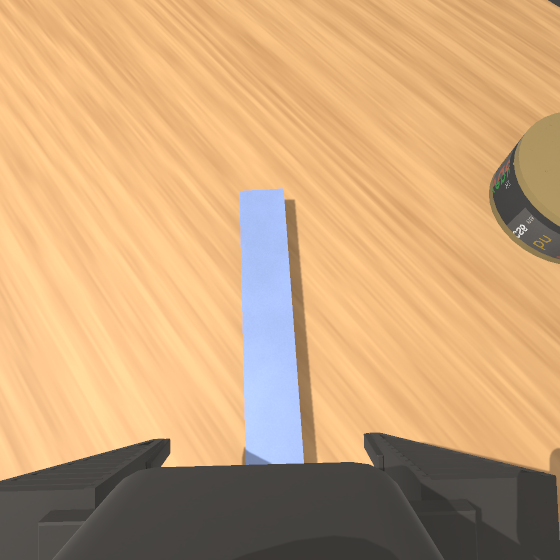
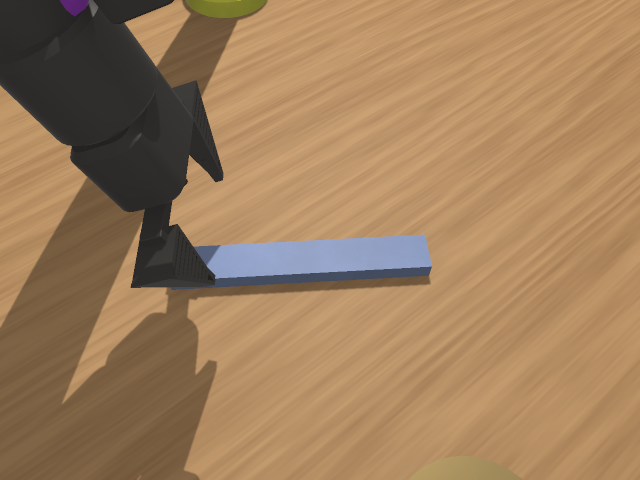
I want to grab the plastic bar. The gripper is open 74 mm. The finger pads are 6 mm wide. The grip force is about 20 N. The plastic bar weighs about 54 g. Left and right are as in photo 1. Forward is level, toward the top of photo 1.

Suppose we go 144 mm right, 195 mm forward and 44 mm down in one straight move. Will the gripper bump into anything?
Yes
